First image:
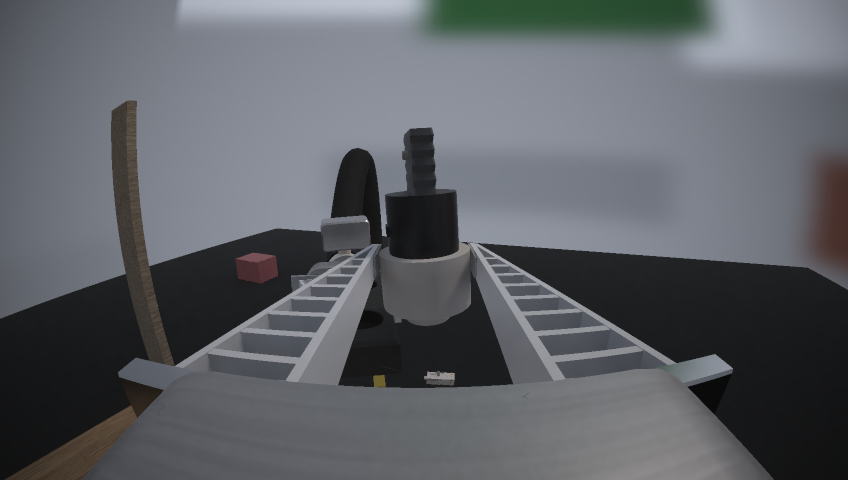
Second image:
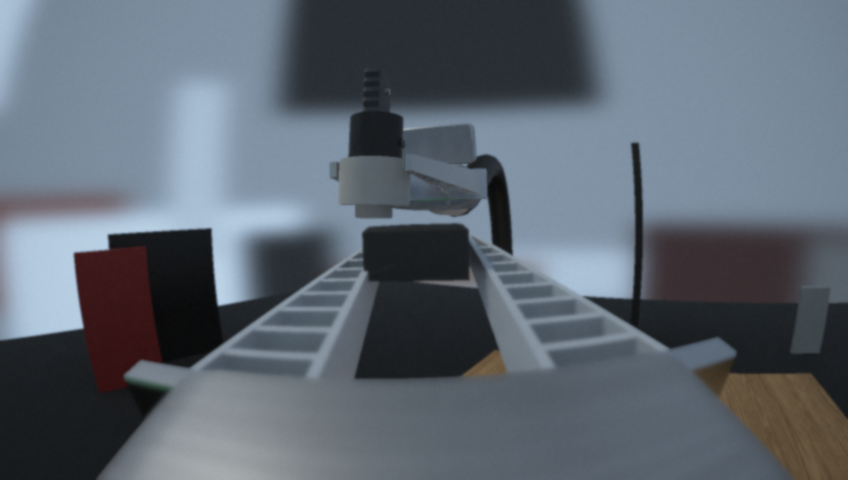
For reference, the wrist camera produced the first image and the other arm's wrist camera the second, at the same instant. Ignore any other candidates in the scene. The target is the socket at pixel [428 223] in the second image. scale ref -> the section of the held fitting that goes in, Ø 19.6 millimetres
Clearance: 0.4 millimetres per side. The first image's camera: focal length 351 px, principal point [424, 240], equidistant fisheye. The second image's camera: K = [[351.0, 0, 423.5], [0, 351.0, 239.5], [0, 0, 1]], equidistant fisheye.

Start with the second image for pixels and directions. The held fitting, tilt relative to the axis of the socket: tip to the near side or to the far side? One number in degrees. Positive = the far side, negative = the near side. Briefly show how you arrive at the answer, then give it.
Tip at [373, 218]
50 mm back along its center line: [376, 123]
If it were straight, that would be at [372, 124]
The difference has a component of 0.9 px to the near side
At about 0.53 px/mm, that's 0.9 / 0.53 = 1.7 mm
Its rear end leans asin(1.7 / 50) = 2° that way, so its tip points to the far side
So: 2

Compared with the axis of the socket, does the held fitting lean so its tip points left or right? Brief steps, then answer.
Tip at [373, 218]
50 mm back along its center line: [376, 123]
If it were straight, that would be at [372, 124]
The difference has a component of 4.3 px right
At about 1.89 px/mm, that's 4.3 / 1.89 = 2.3 mm
Its rear end leans asin(2.3 / 50) = 3° that way, so its tip points left
So: left

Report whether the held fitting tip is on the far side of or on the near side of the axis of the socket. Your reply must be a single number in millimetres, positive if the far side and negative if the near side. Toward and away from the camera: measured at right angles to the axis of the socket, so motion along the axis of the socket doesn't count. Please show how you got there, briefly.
The second image: tip at [373, 218], socket at [428, 223]
The first image: tip at [428, 316], socket at [360, 318]
Let g be the gap along the axis, d the offset away from the second image's camera, and s the offset to the right in the second image
s ≈ -27.1 mm
In the second image it looks 3.7 mm out along the axis: 1.0 g = 3.7
In the first image it looks -1.4 mm out along the axis: 0.9 g - 0.43 d - 0.06 s = -1.4
Solving: g = 3.7 mm, d = 14.8 mm
So: 14.8
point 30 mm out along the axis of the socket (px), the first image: [356, 254]
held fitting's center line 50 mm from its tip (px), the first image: [421, 199]
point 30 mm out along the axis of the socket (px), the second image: [426, 161]
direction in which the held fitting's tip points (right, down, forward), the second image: [-0.02, 1.00, 0.08]
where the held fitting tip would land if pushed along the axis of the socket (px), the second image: [373, 225]
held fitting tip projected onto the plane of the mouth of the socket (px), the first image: [428, 323]
